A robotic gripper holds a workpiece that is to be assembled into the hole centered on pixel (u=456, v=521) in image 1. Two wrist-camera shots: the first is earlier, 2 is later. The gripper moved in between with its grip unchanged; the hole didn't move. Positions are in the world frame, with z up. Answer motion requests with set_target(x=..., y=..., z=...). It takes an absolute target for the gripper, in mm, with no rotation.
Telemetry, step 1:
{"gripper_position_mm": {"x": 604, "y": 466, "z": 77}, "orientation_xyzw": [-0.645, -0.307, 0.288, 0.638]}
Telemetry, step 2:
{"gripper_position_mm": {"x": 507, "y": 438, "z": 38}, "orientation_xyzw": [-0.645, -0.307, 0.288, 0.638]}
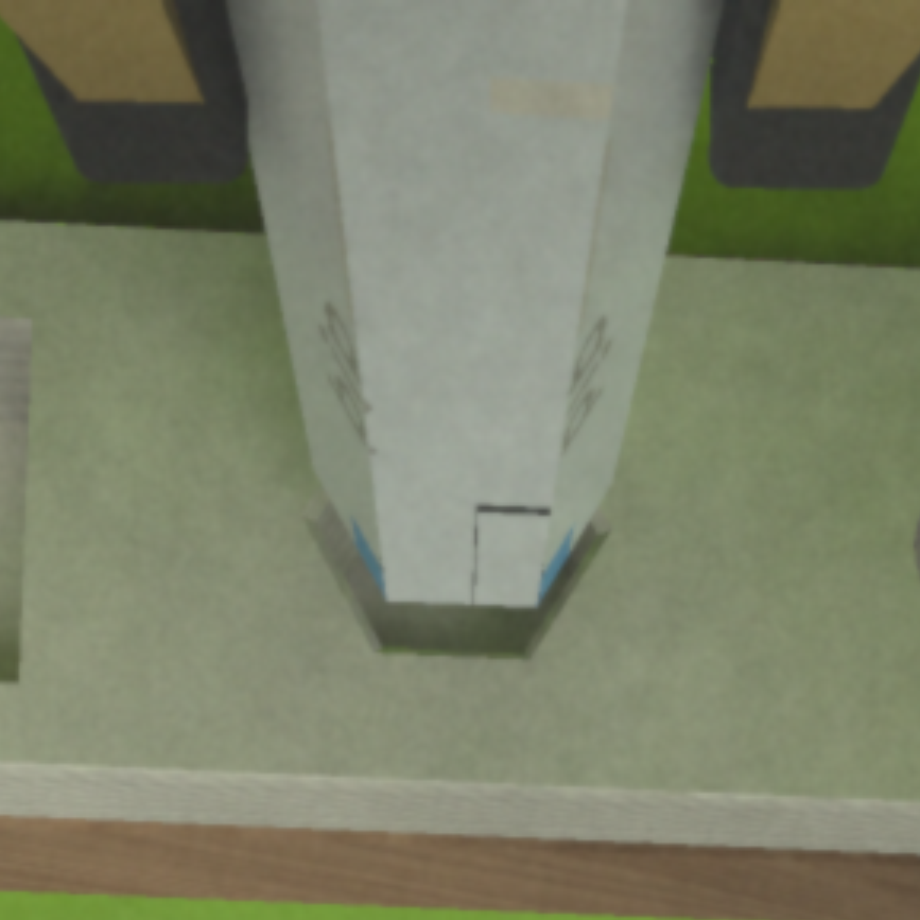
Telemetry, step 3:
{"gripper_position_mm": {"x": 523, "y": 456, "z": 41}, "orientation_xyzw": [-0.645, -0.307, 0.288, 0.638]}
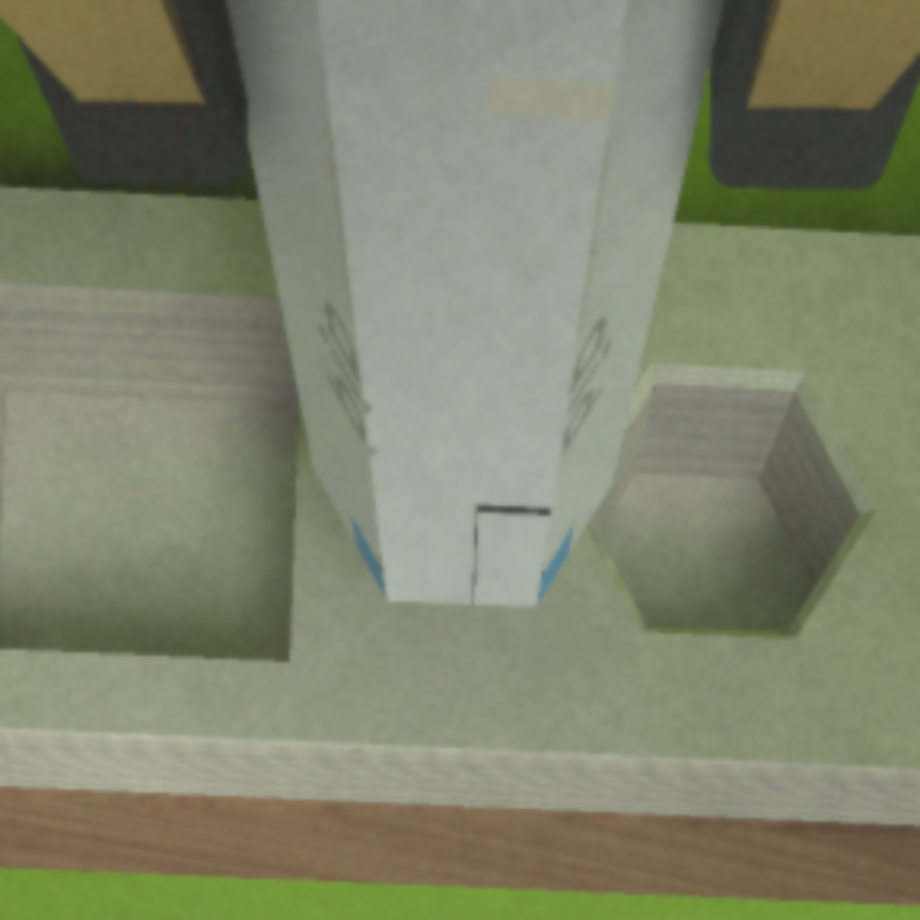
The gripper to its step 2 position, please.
set_target(x=507, y=438, z=38)
